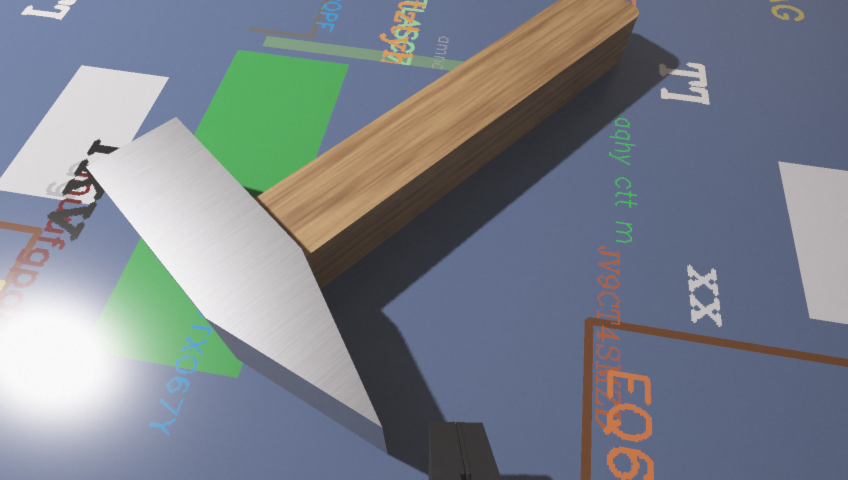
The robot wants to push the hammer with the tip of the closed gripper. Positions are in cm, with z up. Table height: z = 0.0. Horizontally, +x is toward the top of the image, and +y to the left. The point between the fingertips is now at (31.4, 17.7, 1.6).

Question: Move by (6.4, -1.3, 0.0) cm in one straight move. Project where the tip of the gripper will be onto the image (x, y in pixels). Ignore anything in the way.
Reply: (490, 249)

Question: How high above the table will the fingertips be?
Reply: 1.6 cm

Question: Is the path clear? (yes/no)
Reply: yes

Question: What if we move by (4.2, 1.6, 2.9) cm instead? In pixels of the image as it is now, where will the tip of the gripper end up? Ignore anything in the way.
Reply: (392, 262)
